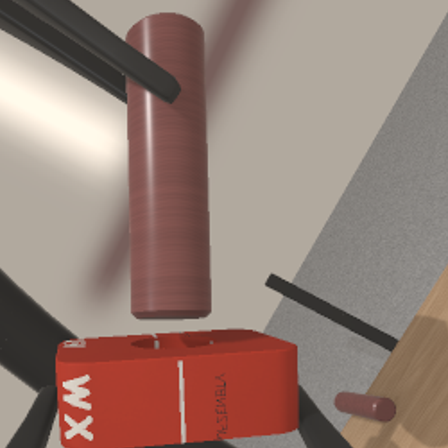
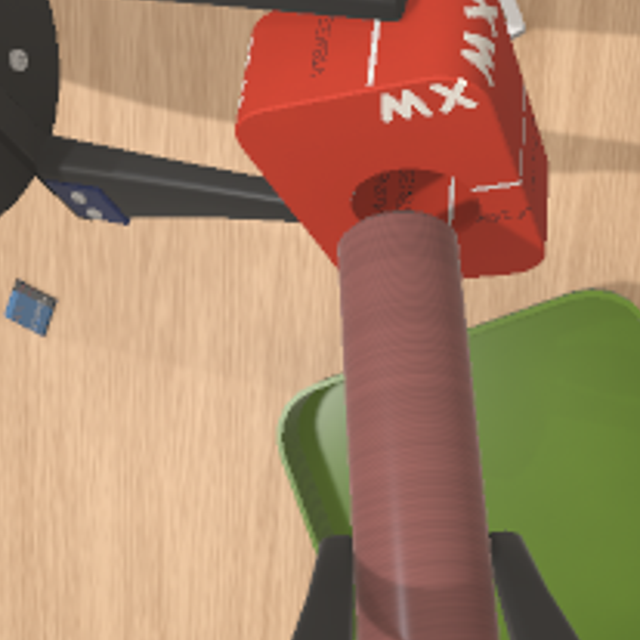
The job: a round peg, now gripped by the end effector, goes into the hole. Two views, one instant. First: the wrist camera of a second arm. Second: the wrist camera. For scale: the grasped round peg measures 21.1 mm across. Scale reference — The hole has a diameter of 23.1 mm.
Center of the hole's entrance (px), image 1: (173, 341)
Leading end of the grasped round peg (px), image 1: (171, 318)
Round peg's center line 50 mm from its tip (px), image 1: (167, 130)
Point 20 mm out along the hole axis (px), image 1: (170, 266)
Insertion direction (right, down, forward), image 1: [0.05, 0.99, 0.11]
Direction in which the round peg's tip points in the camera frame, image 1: [0.02, 1.00, -0.05]
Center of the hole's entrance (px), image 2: (415, 207)
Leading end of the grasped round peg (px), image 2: (396, 239)
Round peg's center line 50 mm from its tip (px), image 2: (418, 516)
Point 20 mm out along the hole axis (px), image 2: (405, 308)
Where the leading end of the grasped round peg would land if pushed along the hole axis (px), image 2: (400, 206)
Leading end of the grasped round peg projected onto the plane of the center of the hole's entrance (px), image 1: (172, 343)
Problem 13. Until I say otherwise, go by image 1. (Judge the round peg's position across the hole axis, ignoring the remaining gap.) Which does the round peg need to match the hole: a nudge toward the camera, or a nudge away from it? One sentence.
It needs a nudge away from the camera.
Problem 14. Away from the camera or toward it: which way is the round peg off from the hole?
toward
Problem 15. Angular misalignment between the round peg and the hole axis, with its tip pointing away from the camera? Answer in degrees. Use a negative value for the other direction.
-9
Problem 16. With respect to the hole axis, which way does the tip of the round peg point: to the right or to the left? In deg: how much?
Left, 1°
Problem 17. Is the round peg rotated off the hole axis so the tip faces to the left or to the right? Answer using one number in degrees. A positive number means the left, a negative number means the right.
1
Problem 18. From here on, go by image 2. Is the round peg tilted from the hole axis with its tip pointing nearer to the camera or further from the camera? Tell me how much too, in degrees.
Further, 1°
